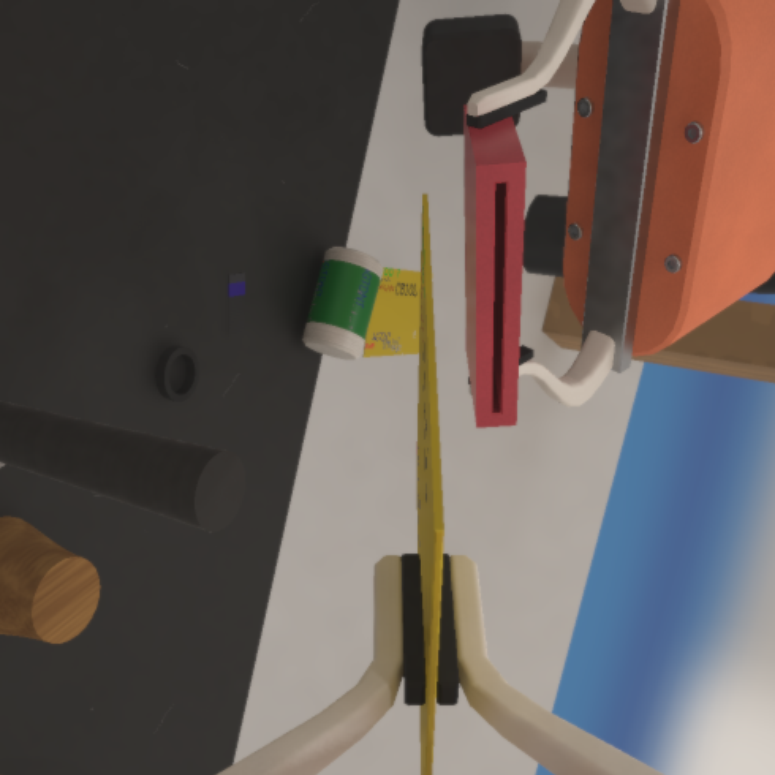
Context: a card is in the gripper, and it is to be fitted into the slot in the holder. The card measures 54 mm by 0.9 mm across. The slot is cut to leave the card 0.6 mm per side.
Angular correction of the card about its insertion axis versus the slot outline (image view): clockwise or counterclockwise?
counterclockwise
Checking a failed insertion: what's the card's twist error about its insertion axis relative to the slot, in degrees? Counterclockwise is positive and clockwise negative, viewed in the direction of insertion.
-4°
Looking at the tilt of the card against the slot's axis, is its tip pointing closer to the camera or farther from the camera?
farther
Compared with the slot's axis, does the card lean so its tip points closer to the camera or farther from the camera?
farther
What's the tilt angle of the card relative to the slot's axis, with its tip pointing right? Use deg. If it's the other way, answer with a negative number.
+1
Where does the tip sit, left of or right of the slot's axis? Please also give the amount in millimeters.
left, 16 mm
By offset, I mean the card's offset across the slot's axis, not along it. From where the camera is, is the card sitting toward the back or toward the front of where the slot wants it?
front
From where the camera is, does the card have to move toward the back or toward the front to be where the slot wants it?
back
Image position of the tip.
(421, 345)
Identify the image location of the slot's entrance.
(498, 309)
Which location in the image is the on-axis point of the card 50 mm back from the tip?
(425, 517)
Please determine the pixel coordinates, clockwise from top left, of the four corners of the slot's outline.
(495, 185), (506, 184), (501, 412), (492, 412)
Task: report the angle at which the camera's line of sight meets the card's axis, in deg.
28°
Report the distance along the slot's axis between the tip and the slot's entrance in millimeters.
38 mm
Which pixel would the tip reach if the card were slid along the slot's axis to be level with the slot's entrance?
(415, 253)
